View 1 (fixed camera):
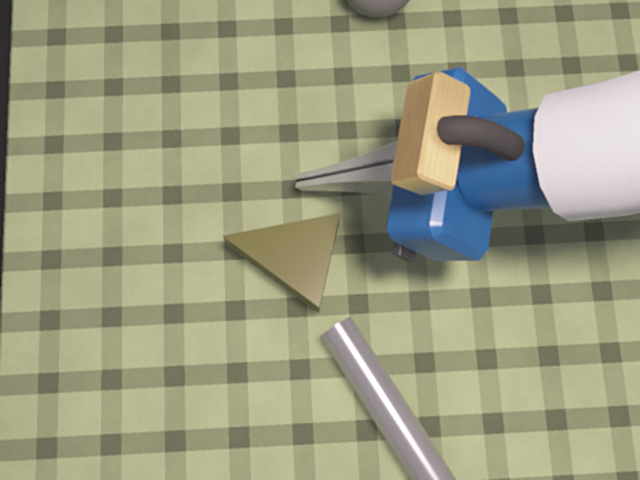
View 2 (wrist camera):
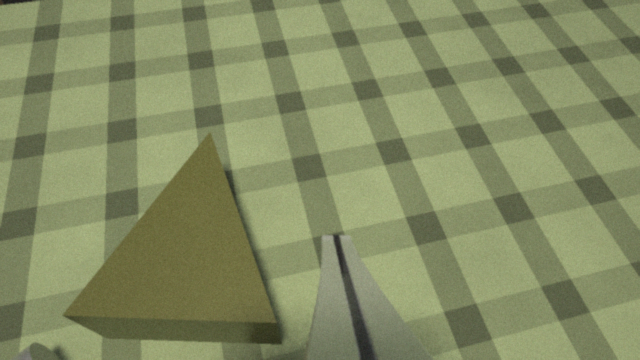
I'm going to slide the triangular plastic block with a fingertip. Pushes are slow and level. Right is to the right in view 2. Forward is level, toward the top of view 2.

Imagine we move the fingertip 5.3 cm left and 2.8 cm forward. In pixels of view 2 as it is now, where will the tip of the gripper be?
(202, 175)

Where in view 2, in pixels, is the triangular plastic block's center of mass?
(196, 262)

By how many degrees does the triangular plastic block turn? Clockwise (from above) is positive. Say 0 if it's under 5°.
-19

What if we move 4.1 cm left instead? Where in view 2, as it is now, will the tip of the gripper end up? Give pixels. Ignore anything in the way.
(224, 241)
